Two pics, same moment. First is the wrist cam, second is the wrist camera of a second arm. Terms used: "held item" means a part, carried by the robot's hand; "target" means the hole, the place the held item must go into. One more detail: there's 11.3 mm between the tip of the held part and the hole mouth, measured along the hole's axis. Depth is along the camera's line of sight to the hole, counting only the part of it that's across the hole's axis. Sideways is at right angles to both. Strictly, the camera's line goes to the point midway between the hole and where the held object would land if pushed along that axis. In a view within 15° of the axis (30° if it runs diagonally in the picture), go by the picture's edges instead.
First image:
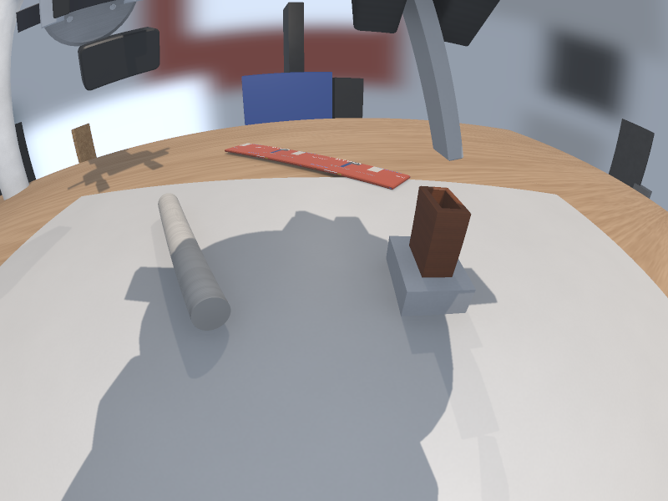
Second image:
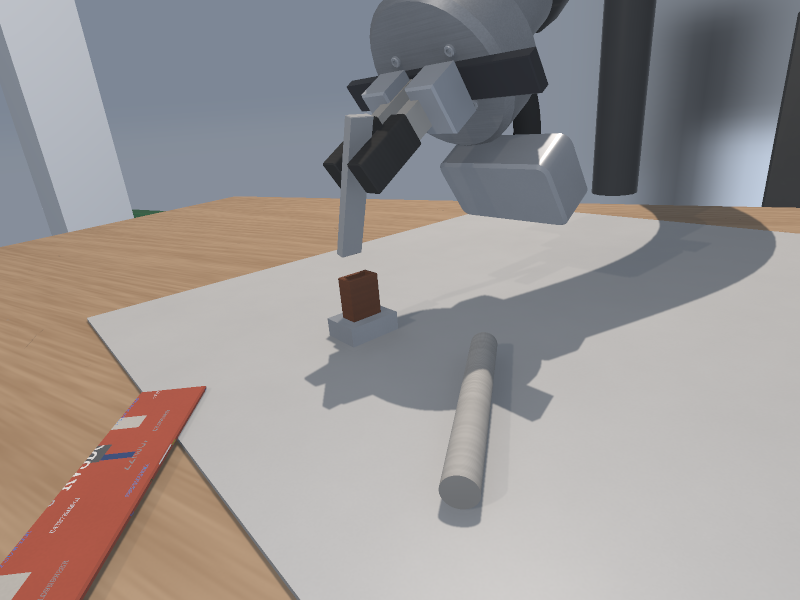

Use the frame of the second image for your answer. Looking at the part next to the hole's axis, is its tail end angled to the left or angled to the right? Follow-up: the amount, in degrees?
10 degrees right
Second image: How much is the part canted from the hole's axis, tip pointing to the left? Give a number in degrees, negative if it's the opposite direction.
+10
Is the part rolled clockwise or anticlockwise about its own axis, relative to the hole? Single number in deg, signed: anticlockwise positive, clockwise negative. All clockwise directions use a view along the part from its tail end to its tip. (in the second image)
+1
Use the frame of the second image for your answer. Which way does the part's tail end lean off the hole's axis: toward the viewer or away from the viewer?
Toward
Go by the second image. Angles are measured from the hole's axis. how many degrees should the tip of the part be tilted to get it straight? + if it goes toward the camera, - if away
+14°
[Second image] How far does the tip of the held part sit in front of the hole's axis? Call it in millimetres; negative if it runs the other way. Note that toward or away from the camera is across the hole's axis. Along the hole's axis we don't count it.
+1.5
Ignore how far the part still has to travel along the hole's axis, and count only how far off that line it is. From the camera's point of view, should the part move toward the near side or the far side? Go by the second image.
Toward the far side.
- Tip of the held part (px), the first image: (447, 153)
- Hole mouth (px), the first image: (443, 197)
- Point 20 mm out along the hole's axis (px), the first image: (456, 123)
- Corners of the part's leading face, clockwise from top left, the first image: (433, 149), (446, 147), (463, 158), (448, 161)
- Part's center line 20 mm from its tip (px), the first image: (435, 78)
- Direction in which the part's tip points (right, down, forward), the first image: [0.29, 0.78, 0.55]
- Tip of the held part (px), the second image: (349, 253)
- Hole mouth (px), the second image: (357, 275)
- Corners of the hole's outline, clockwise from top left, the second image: (343, 277), (364, 270), (371, 272), (350, 279)
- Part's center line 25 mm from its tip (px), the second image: (353, 203)
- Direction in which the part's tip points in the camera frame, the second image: [-0.12, 0.83, 0.54]
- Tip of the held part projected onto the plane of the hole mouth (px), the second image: (352, 276)
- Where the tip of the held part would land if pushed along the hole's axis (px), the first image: (440, 193)
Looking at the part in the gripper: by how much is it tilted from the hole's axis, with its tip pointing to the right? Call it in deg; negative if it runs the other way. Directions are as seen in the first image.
+15
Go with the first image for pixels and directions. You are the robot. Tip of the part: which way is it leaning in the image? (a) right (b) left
a
